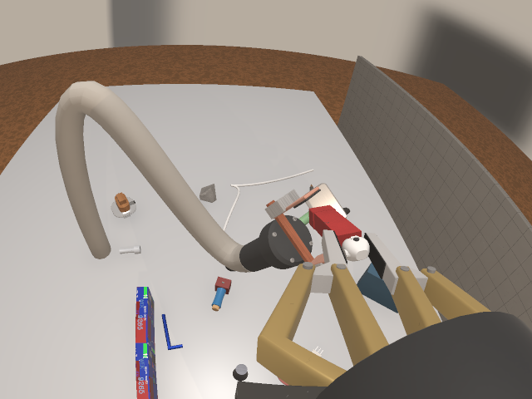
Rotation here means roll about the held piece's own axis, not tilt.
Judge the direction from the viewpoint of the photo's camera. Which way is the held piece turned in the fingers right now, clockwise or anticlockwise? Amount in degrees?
10° anticlockwise
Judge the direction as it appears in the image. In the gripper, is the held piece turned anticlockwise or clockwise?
anticlockwise
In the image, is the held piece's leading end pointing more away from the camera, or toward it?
away
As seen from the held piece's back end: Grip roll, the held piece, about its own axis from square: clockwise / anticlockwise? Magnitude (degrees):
10° anticlockwise
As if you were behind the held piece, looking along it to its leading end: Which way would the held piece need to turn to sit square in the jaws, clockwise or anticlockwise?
clockwise
